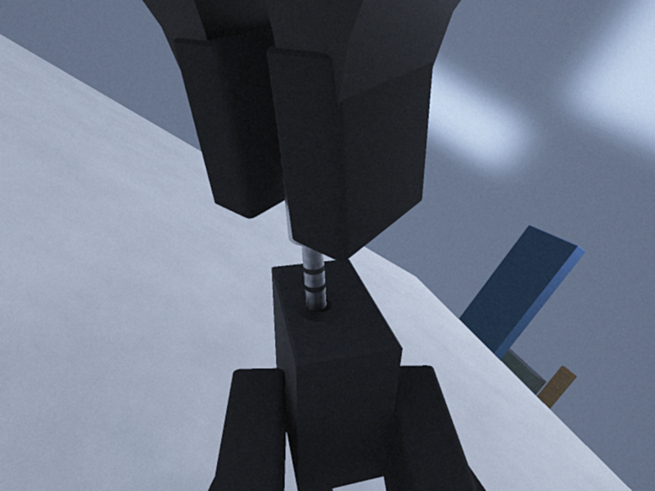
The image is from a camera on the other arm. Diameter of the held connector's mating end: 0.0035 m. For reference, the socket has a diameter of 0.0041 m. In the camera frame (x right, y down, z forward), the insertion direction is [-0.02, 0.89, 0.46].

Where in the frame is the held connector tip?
[316, 307]

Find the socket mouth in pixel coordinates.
[321, 305]

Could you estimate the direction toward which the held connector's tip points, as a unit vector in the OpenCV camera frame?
[0.04, 0.89, 0.46]

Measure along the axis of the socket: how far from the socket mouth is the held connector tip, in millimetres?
0.2 mm

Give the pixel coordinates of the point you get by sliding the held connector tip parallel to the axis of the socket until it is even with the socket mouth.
[316, 308]

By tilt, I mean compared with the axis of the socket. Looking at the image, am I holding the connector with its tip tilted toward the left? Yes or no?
No

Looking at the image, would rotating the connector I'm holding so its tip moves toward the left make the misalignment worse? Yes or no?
No

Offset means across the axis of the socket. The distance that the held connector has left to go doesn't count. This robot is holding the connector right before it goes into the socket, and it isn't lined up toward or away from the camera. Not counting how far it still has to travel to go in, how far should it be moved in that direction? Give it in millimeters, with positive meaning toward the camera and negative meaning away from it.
-0.9 mm

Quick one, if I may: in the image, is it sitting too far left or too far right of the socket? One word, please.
left

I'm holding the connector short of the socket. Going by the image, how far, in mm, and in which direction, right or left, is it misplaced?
0.8 mm, left
